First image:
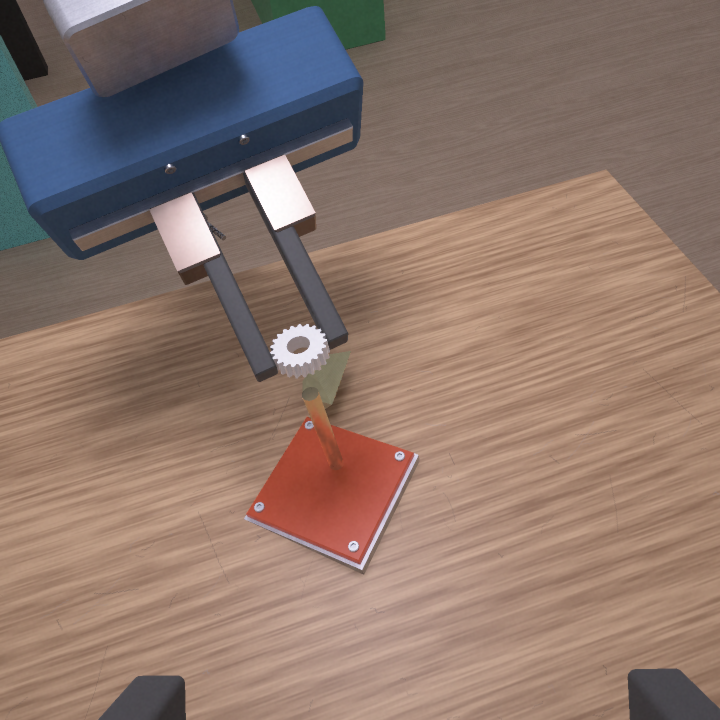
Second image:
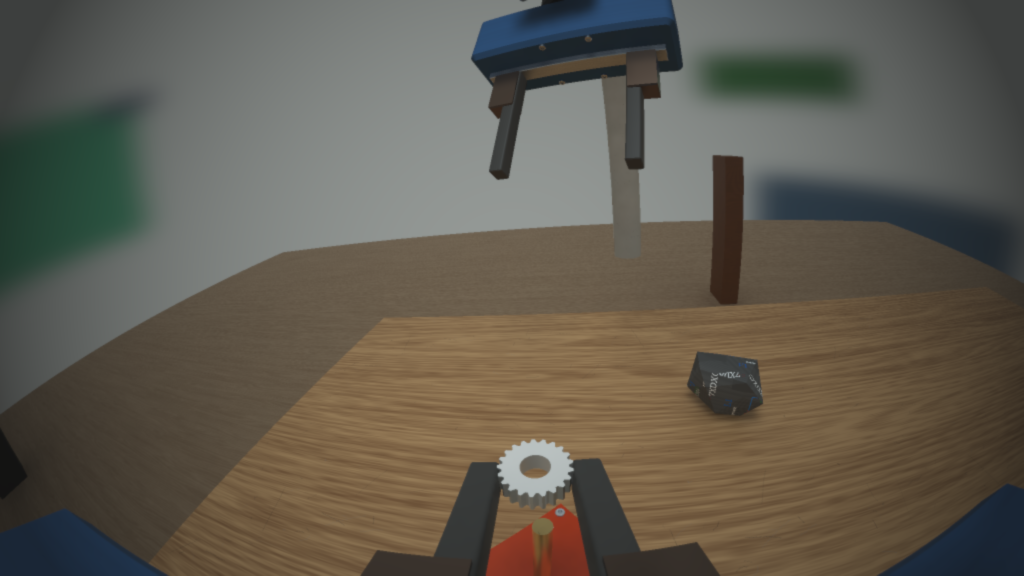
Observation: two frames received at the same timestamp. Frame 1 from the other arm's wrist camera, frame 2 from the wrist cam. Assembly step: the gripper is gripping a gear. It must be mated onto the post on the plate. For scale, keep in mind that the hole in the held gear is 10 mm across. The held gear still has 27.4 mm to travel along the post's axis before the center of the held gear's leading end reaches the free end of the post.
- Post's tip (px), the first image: [310, 393]
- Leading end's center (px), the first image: [302, 356]
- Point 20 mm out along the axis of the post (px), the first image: [300, 366]
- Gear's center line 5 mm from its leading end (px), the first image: [299, 348]
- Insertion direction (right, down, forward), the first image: [0.16, 0.63, 0.76]
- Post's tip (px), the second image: [542, 526]
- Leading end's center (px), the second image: [535, 479]
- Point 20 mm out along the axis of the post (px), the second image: [542, 496]
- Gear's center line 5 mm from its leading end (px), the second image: [535, 470]
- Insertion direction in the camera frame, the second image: [0.05, 0.92, 0.40]
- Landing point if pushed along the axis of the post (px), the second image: [536, 522]
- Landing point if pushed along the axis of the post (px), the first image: [315, 394]

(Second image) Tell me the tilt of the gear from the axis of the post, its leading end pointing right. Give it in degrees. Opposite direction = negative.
1

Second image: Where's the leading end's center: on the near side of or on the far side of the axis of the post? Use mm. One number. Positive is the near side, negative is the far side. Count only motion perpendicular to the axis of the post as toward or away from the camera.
-1.7

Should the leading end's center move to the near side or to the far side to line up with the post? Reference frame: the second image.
Near side

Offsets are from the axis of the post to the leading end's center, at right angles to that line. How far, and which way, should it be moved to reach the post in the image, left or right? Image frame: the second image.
2.2 mm right

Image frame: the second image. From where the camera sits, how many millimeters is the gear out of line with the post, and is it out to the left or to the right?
2.2 mm, to the left

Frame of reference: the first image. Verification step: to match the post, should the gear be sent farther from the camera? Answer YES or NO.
YES

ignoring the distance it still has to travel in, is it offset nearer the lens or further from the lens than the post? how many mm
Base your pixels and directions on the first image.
nearer the lens, 1.5 mm
